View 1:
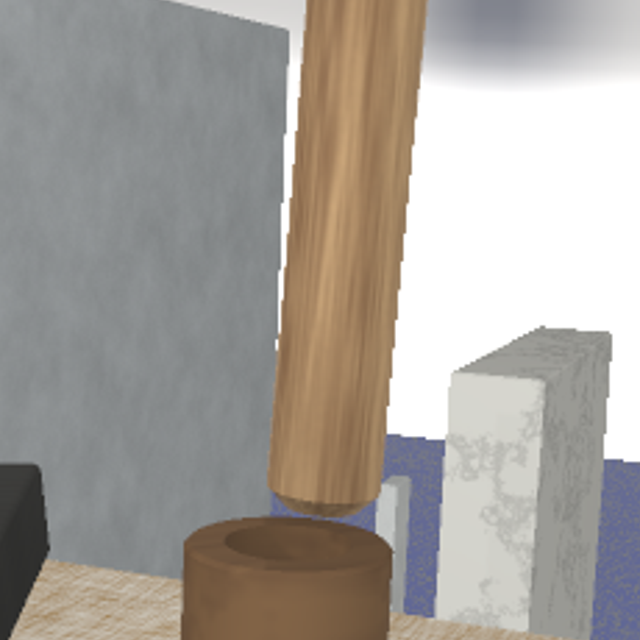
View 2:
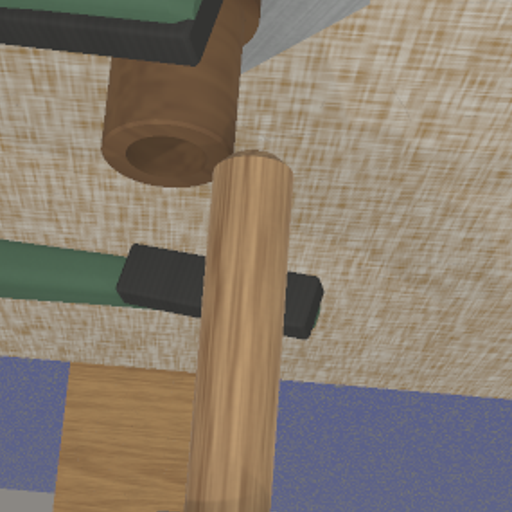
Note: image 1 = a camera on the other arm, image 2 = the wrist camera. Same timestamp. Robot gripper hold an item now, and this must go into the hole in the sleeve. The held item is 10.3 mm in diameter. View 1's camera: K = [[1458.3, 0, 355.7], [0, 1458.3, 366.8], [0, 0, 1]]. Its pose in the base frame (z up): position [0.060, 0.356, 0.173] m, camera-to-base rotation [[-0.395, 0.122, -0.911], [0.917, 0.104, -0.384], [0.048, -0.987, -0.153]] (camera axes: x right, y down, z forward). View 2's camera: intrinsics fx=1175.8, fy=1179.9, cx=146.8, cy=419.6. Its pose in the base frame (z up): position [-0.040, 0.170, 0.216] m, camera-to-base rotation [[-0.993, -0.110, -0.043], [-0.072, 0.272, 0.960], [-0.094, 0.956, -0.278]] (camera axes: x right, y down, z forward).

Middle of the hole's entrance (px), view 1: [288, 542]
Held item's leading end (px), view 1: [321, 506]
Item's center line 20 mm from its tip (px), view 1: [341, 285]
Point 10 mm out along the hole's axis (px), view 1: [294, 423]
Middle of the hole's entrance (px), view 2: [166, 157]
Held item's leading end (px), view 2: [254, 162]
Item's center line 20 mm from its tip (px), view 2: [242, 310]
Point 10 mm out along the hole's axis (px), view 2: [159, 228]
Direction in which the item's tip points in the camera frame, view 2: [0.09, -0.97, 0.24]
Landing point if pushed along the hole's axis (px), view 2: [254, 159]
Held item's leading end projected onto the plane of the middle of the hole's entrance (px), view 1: [321, 510]

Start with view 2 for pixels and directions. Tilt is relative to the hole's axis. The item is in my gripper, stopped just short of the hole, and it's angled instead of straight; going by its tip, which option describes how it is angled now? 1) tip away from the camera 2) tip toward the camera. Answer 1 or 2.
2

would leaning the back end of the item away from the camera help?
no

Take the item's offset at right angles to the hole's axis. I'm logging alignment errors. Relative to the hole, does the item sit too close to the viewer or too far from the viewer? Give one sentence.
It sits too close to the viewer.

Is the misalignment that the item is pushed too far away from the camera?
No

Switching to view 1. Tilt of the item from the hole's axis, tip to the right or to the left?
Left

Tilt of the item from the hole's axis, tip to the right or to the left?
Left
